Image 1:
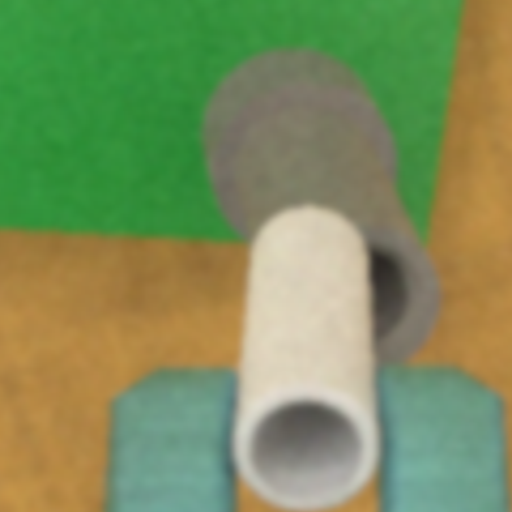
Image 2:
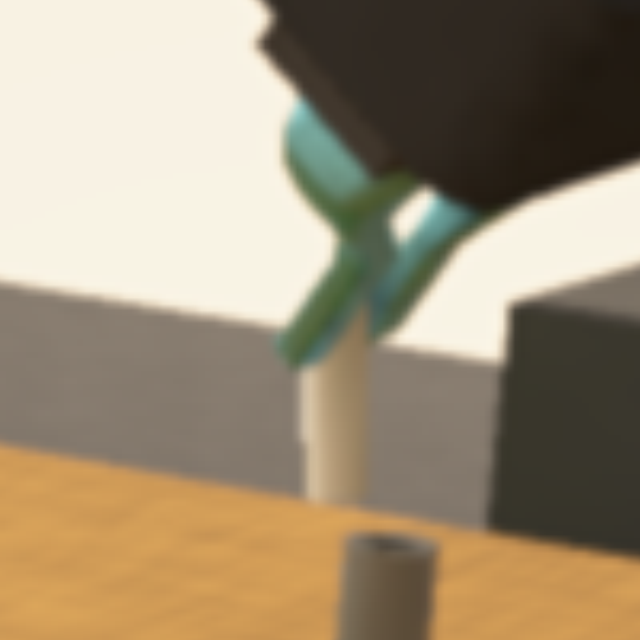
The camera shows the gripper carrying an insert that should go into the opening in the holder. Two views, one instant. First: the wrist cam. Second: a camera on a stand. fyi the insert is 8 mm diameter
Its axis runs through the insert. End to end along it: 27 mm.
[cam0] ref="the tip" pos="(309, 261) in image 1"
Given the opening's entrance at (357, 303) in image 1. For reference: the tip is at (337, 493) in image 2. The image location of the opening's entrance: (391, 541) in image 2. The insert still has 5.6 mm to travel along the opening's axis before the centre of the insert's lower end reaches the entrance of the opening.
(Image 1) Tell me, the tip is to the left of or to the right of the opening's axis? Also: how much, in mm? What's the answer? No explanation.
Left, 2.2 mm

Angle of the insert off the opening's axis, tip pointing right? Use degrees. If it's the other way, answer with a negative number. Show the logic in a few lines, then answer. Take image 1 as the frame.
Tip at (309, 261)
20 mm back along its center line: (306, 394)
If it were straight, that would be at (355, 393)
The difference has a component of 45.6 px left
At about 16.85 px/mm, that's 45.6 / 16.85 = 2.7 mm
Its back end leans asin(2.7 / 20) = 8° that way, so its tip points right
Final answer: 8

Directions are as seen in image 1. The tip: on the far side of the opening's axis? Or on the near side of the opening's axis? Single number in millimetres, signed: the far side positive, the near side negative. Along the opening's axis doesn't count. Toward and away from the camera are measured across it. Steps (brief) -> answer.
Image 1: tip at (309, 261), opening at (357, 303)
Image 2: tip at (337, 493), opening at (391, 541)
Let g be the gap along the axis, d the offset away from image 1's camera, and s the offset to the right in image 1
s ≈ -2.2 mm
In image 1 it looks -4.0 mm out along the axis: 0.45 g + 0.89 d + 0.02 s = -4.0
In image 2 it looks 5.5 mm out along the axis: 0.98 g - 0.07 d + 0.21 s = 5.5
Solving: g = 5.6 mm, d = -7.3 mm
Final answer: -7.3

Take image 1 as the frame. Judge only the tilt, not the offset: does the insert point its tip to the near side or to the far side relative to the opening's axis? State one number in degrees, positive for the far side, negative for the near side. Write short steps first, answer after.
If it were straight, the insert would be seen about 25° from end-on
It's seen about 23° from end-on
Its back end leans 25 - 23 = 2° to the near side, so its tip points to the far side
Final answer: 2
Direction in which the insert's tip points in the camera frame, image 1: [0.01, -0.35, 0.94]
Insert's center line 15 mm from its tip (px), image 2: (336, 381)
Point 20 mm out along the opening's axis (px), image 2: (405, 389)
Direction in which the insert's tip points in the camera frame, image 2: [0.01, 0.92, 0.39]
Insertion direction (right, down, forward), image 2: [-0.08, 0.96, 0.28]
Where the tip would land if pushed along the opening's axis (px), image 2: (333, 536)
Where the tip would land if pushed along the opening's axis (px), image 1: (298, 230)

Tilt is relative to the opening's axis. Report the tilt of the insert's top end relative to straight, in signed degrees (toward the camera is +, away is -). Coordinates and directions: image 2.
+6°

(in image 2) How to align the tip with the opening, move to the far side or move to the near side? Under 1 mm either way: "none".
none
